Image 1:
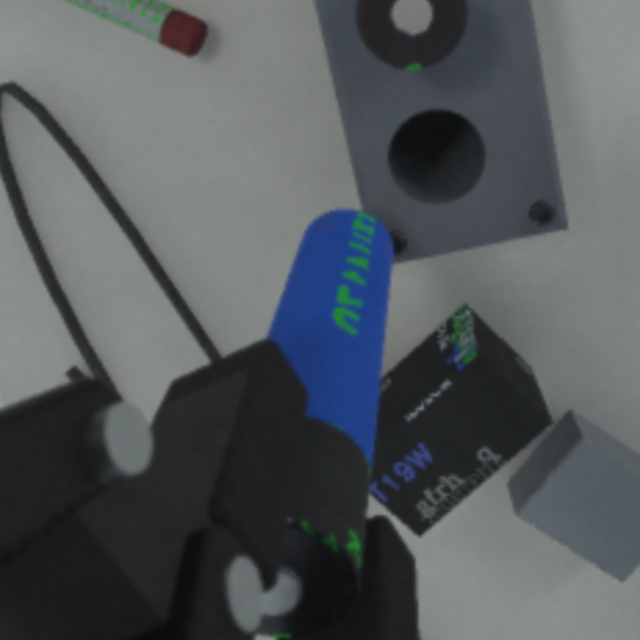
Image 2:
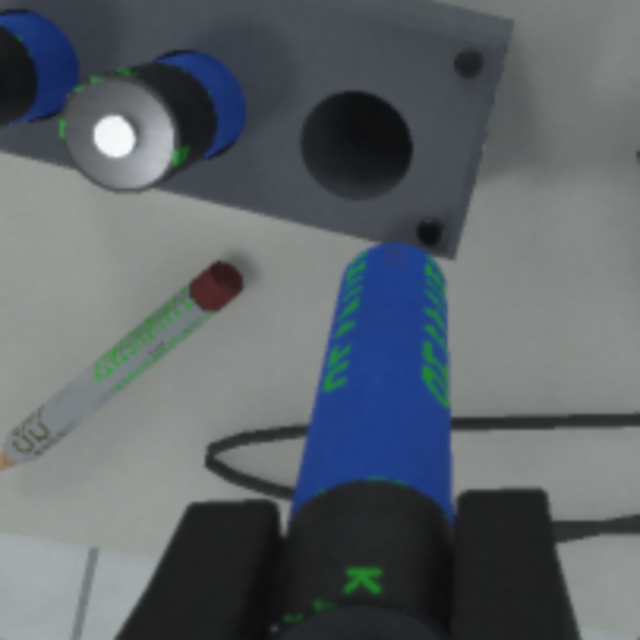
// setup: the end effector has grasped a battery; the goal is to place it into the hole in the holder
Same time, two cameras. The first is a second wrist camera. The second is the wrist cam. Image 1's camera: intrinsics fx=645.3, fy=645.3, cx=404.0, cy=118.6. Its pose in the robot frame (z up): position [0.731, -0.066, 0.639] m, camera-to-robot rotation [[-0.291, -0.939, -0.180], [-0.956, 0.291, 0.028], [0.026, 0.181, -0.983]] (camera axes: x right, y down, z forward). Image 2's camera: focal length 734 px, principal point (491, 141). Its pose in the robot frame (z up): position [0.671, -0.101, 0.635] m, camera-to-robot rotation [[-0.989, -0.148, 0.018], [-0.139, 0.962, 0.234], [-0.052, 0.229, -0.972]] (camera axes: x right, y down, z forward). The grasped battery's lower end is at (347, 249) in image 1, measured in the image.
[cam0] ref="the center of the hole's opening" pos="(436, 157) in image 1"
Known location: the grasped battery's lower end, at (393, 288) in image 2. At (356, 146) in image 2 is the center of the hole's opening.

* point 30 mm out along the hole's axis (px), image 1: (451, 202)
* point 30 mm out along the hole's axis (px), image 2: (305, 197)
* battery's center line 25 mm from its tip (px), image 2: (385, 382)
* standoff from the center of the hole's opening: 8 mm
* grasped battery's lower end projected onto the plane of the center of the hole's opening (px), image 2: (401, 270)
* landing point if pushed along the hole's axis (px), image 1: (349, 235)

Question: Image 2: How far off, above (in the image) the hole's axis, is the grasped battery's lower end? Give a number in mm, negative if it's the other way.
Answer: -24

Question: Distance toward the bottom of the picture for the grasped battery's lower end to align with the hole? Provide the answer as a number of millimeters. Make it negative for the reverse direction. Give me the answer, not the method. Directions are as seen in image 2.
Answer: -24

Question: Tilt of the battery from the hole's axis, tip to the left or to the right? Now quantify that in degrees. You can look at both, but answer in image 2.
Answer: left, 7 degrees

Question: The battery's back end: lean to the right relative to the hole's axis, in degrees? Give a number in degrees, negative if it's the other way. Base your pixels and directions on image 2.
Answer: 7

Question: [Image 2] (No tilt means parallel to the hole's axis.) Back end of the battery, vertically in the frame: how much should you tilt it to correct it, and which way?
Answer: 7°, up

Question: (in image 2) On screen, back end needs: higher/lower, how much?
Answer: Higher, 7°

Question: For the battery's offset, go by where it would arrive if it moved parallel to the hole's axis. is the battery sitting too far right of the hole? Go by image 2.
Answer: yes

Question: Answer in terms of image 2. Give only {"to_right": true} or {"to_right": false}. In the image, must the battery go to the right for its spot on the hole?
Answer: {"to_right": false}
